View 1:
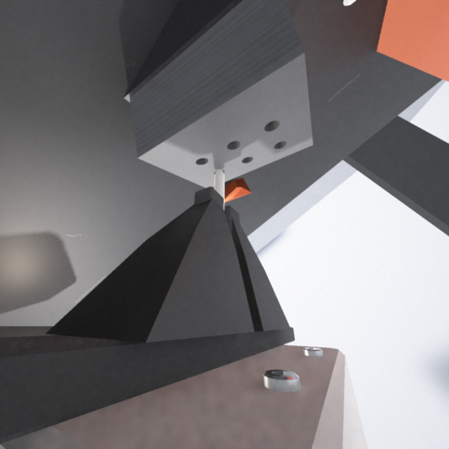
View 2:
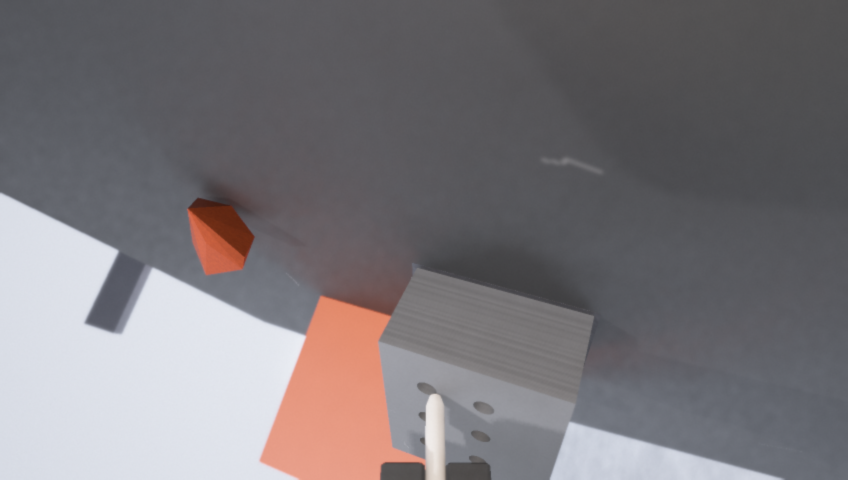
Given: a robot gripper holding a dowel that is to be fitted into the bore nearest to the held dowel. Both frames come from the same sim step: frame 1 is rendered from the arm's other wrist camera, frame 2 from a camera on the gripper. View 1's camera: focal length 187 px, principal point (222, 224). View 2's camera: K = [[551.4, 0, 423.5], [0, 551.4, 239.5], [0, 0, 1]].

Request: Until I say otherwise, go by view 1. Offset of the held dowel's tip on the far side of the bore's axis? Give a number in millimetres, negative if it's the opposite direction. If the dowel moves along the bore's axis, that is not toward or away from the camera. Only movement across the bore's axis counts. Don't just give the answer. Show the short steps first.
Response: View 1: leading end at (219, 171), bore at (219, 172)
View 2: leading end at (435, 397), bore at (426, 388)
Let g be the gap along the axis, d the offset away from view 1's camera, and s the offset to the right in view 1
s ≈ 0.2 mm
In view 1 it looks -0.6 mm out along the axis: 0.9 g + 0.43 d = -0.6
In view 2 it looks 2.5 mm across the axis (right is positive): -0.98 d - 0.19 s = 2.5
Solving: g = 0.6 mm, d = -2.6 mm
Answer: -2.6
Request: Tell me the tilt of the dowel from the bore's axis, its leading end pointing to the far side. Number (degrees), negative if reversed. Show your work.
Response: If it were straight, the dowel would be seen about 64° from end-on
It's seen about 47° from end-on
Its tail end leans 64 - 47 = 17° to the near side, so its leading end points to the far side
Answer: 17
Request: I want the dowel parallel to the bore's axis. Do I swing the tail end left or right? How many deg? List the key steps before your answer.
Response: Leading end at (219, 171)
10 mm back along its center line: (219, 190)
If it were straight, that would be at (224, 193)
The difference has a component of 4.4 px left
At about 2.45 px/mm, that's 4.4 / 2.45 = 1.8 mm
Its tail end leans asin(1.8 / 10) = 10° that way, so its leading end points right
Answer: Right, 10 degrees
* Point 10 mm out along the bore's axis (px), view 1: (224, 193)
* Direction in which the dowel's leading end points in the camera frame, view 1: [0.01, -0.89, 0.46]
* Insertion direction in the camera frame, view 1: [-0.20, -0.96, 0.18]
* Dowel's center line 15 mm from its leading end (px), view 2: (435, 461)
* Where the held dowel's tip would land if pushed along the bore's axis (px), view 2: (436, 394)
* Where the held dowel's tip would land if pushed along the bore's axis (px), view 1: (219, 169)
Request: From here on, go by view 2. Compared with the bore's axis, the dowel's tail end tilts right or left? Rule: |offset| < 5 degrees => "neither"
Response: Right
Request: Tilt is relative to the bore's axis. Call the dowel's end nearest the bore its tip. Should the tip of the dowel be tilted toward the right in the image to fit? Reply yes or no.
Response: yes
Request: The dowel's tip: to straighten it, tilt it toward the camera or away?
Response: Toward, by 7°.
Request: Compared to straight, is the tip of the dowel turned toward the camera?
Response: No
